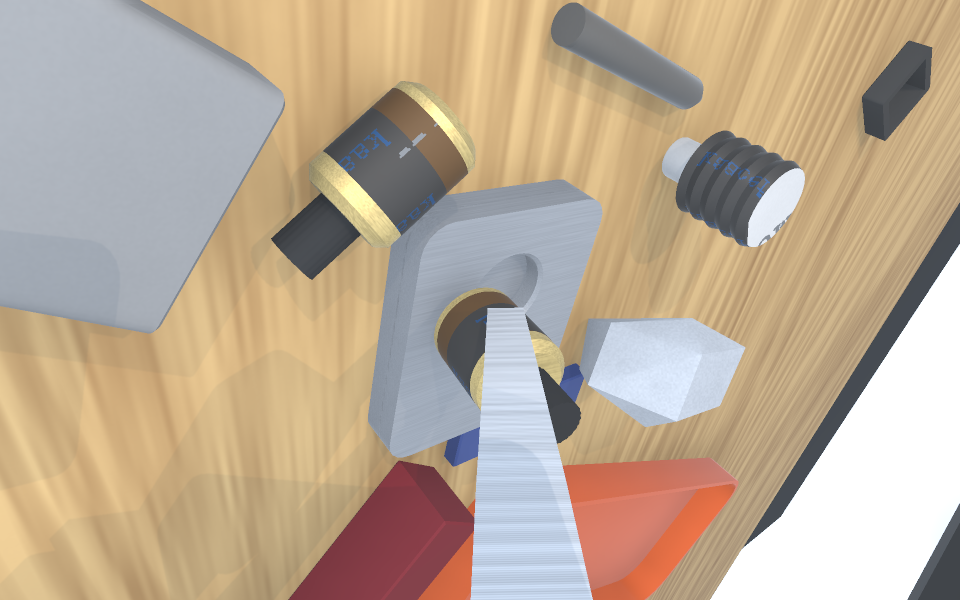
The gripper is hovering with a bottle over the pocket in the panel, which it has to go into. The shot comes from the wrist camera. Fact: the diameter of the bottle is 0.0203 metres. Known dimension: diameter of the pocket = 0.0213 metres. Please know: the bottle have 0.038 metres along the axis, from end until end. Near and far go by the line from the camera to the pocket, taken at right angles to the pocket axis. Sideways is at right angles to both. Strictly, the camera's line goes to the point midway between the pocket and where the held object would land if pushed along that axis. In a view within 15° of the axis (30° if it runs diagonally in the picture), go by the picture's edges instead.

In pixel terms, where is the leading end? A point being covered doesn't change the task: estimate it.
[471, 322]
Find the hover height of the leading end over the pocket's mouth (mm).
4.2 mm
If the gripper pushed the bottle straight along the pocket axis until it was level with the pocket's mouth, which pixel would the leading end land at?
[461, 312]
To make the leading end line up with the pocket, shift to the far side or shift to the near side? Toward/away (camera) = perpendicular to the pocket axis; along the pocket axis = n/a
Far side
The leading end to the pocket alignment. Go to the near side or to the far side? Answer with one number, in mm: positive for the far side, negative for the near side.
8.8
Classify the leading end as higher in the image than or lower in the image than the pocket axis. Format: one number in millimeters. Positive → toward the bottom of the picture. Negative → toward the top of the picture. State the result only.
10.6
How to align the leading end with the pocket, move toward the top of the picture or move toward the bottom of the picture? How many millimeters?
Up, 10.6 mm
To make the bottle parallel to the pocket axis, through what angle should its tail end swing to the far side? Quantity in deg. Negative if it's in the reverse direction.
13
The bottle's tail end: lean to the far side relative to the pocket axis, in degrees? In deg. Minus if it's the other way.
-13
